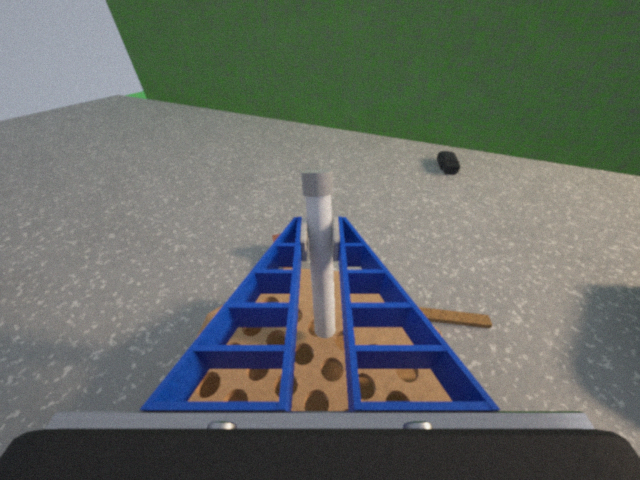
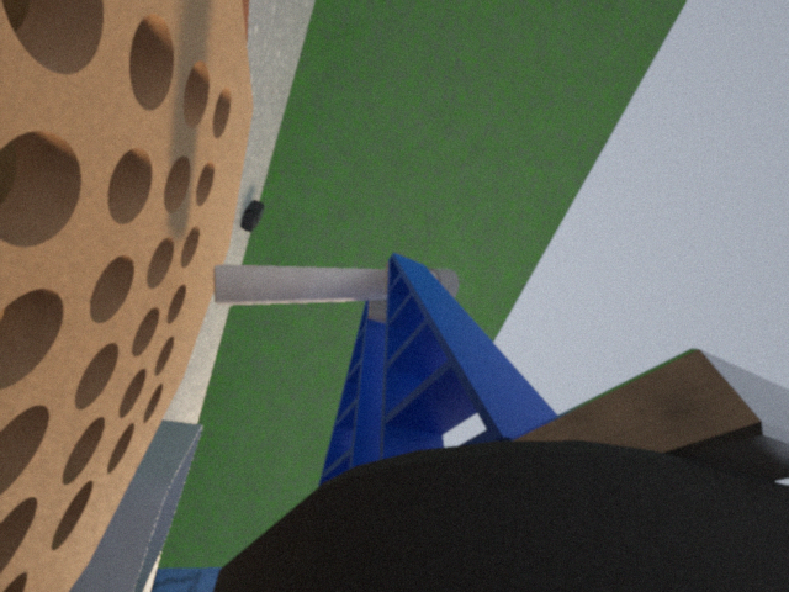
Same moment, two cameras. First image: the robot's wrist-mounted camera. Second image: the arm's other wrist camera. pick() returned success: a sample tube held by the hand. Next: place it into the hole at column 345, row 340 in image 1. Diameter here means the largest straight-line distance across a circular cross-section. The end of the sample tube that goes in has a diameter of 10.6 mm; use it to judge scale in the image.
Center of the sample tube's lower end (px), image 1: (325, 331)
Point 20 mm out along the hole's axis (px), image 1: (347, 321)
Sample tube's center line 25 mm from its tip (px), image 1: (322, 290)
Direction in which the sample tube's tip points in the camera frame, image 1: [0.05, 0.93, 0.36]
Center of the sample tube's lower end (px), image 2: (214, 284)
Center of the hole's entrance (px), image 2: (177, 303)
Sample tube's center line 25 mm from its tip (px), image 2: (310, 284)
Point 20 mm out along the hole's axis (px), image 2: (255, 323)
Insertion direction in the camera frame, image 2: [-0.89, -0.29, -0.34]
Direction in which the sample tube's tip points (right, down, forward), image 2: [-0.84, 0.02, -0.54]
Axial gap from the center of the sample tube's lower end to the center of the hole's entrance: 8.2 mm
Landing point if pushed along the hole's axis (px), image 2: (178, 274)
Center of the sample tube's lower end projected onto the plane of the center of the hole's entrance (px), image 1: (324, 339)
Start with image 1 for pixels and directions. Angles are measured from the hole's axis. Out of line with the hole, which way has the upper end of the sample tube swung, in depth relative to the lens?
Away from the lens
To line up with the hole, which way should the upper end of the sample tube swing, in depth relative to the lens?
Toward the lens
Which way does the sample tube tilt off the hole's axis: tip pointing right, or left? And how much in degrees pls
5 deg right
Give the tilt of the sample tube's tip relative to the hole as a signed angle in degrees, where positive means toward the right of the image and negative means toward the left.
+5°
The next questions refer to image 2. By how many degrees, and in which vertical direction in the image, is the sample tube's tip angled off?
18° down
